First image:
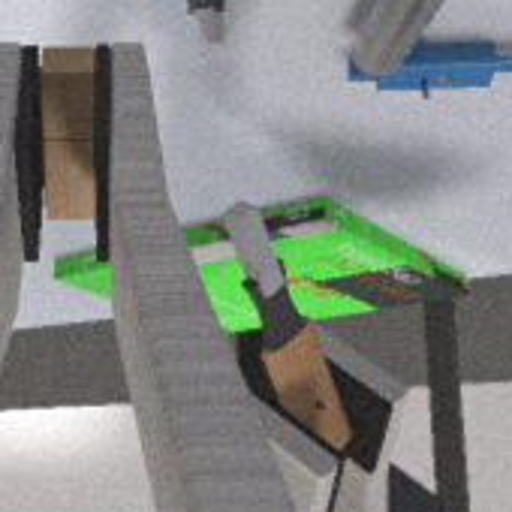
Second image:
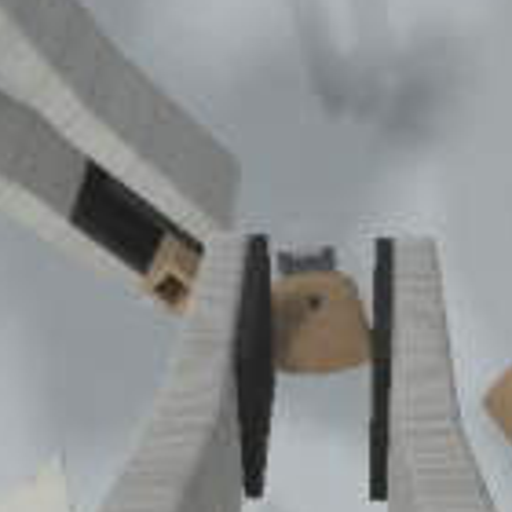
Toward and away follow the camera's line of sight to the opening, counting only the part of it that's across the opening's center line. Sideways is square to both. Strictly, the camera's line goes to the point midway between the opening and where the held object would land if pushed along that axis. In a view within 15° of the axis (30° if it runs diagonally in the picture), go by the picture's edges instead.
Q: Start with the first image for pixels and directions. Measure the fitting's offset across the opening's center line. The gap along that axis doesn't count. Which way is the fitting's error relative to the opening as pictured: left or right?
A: Right
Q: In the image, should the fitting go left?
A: Yes
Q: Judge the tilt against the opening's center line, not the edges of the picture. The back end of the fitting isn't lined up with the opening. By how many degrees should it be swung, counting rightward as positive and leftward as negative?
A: -20°
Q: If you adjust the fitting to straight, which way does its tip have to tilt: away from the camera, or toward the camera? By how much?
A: Toward the camera, 3 degrees
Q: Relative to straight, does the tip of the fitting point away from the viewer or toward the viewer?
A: away
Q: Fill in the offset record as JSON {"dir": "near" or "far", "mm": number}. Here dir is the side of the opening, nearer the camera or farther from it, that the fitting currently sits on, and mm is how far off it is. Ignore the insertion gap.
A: {"dir": "far", "mm": 6.2}
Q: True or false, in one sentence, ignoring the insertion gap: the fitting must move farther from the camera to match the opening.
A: False, it must not move farther from the camera.
